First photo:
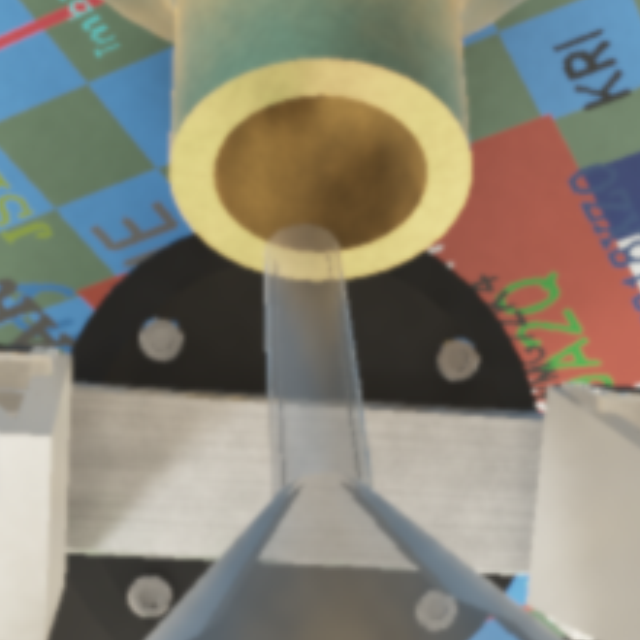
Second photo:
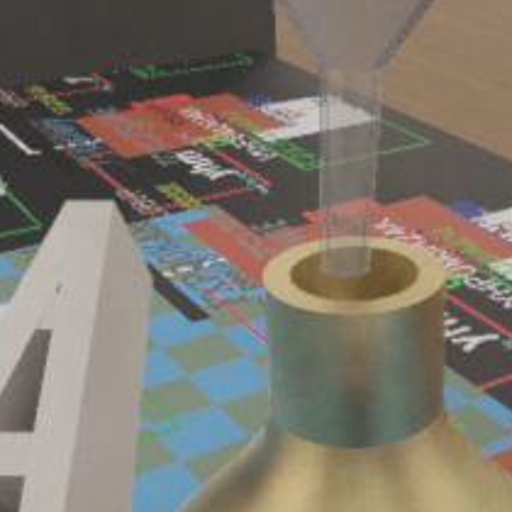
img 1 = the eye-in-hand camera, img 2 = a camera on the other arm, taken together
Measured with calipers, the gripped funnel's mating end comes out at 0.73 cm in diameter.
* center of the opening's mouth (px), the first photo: (320, 178)
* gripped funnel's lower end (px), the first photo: (301, 252)
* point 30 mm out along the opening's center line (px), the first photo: (328, 512)
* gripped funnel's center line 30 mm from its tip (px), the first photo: (329, 572)
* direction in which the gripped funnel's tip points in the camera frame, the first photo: [-0.08, -0.85, 0.52]
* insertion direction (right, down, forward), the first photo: [-0.03, -0.88, 0.47]
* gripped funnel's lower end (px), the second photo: (344, 268)
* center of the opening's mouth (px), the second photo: (354, 272)
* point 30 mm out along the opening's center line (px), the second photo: (350, 33)
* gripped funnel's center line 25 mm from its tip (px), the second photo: (351, 60)
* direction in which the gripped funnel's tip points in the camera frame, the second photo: [-0.05, 0.95, 0.31]
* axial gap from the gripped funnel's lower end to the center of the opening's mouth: 2.9 mm
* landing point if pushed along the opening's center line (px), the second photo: (345, 290)
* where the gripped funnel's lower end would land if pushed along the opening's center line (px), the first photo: (301, 224)
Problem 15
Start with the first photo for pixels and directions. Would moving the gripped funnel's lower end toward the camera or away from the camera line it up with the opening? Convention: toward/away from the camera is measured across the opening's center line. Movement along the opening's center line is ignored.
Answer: toward
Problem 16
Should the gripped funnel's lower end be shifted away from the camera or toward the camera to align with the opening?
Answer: toward
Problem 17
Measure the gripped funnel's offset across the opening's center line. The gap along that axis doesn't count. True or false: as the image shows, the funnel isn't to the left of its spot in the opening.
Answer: False
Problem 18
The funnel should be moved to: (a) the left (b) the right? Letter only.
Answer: b
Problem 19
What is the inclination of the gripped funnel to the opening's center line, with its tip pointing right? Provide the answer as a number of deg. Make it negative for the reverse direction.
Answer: -3
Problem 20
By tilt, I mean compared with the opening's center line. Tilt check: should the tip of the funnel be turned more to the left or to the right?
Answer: right
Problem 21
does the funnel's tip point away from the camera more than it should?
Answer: yes
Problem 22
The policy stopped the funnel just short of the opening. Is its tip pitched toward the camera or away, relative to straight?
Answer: Its tip is pitched away from the camera.
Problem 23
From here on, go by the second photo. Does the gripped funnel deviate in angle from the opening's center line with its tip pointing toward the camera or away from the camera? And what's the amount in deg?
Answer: toward, 4°
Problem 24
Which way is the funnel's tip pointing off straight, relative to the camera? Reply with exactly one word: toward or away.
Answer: toward
